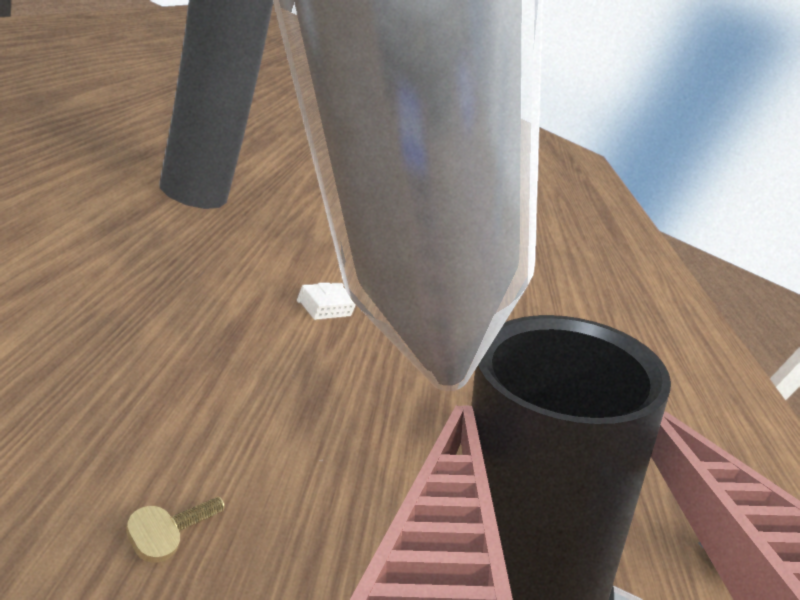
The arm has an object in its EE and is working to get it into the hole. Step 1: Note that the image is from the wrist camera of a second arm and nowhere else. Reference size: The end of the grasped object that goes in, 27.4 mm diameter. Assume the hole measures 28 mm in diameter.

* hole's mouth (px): (570, 361)
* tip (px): (449, 375)
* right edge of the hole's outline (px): (651, 373)
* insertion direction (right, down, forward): [-0.02, 0.88, 0.48]
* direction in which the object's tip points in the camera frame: [0.13, 0.74, 0.66]
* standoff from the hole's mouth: 1.1 mm
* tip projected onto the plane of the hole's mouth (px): (448, 380)

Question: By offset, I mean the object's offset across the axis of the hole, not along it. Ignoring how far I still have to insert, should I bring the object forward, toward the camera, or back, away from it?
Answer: I should bring it back.

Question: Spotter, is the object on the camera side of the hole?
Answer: Yes

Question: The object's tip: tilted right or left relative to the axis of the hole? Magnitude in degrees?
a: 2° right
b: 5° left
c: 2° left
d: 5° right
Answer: d

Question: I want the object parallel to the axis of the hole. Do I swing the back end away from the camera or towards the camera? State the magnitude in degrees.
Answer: 14° away

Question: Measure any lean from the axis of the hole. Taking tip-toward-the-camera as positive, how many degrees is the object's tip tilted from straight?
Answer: -14 degrees

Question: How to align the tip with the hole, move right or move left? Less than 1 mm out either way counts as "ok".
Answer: right
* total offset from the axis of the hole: 23.4 mm
